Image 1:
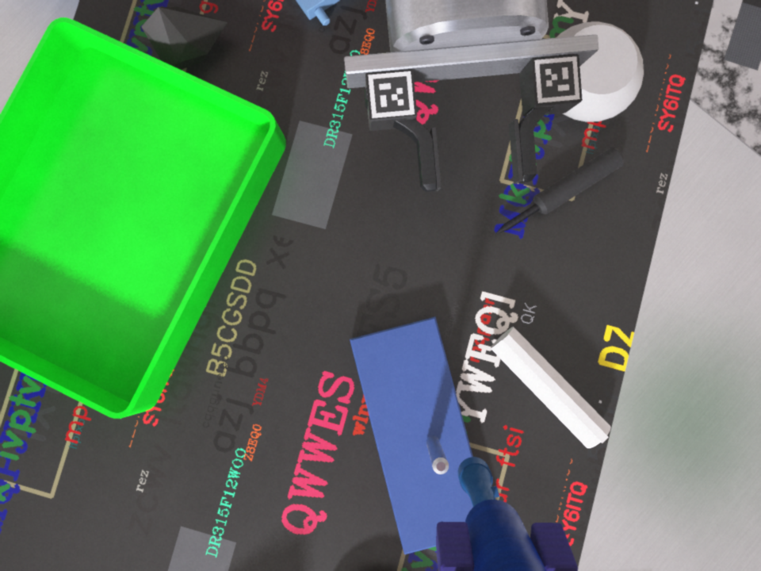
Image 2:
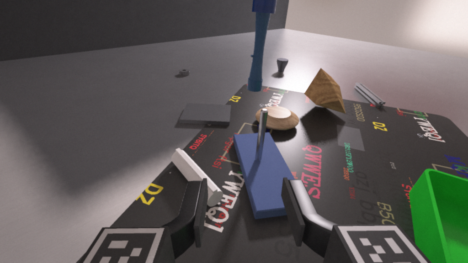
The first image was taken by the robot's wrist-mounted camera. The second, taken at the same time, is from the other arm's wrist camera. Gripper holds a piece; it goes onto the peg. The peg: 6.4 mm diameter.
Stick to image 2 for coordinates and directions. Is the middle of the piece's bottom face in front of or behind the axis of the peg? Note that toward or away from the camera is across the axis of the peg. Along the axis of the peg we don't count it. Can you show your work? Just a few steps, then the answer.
Image 2: leading end at (254, 89), peg at (264, 109)
Image 1: leading end at (473, 472), peg at (440, 466)
Let g be the gap along the axis, d the offset away from image 2's camera, and s the offset to the right in image 2
s ≈ -10.4 mm
In image 2 it looks 15.0 mm out along the axis: 0.89 g + 0.45 d + 0.01 s = 15.0
In image 1 it looks 5.6 mm out along the axis: 0.21 g + 0.91 d - 0.36 s = 5.6
Solving: g = 18.0 mm, d = -2.1 mm
Final answer: In front
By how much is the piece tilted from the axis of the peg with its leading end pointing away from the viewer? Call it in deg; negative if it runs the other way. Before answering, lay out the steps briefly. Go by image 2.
If it were straight, the piece would be seen about 68° from end-on
It's seen about 72° from end-on
Its back end leans 72 - 68 = 4° away from the viewer, so its leading end points toward the viewer
Final answer: -4
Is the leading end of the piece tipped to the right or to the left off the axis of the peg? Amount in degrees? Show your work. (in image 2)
Leading end at (254, 89)
50 mm back along its center line: (262, 19)
If it were straight, that would be at (260, 19)
The difference has a component of 1.7 px to the right
At about 1.48 px/mm, that's 1.7 / 1.48 = 1.1 mm
Its back end leans asin(1.1 / 50) = 1° that way, so its leading end points to the left
Final answer: 1° left
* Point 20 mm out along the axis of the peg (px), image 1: (444, 478)
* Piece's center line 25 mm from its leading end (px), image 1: (481, 494)
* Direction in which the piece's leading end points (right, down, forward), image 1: [0.05, 0.03, 1.00]
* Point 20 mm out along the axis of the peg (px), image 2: (267, 87)
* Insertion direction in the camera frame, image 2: [-0.04, 0.84, 0.55]
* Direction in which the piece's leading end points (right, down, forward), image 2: [-0.07, 0.86, 0.50]
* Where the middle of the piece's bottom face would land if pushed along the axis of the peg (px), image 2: (252, 109)
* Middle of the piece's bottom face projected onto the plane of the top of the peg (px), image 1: (467, 462)
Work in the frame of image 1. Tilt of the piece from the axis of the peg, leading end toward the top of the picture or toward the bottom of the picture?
Up
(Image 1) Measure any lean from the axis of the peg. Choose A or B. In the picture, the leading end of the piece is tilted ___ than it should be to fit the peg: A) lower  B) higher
B
